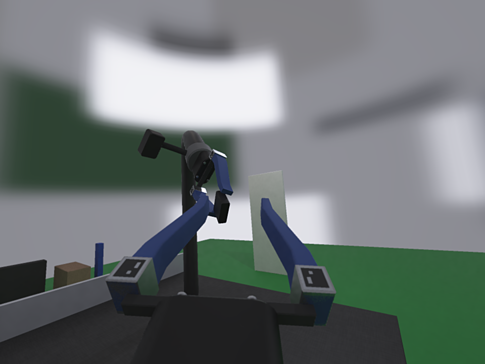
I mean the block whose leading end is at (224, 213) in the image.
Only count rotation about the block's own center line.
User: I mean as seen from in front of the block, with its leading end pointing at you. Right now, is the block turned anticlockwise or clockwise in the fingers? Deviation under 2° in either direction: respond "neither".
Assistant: Anticlockwise

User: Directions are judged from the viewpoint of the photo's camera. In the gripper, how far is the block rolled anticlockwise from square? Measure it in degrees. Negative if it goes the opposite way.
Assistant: +21

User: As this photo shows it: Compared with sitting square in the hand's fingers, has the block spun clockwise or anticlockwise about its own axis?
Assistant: Anticlockwise

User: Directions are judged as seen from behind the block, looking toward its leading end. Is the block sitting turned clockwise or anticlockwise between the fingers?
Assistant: Clockwise
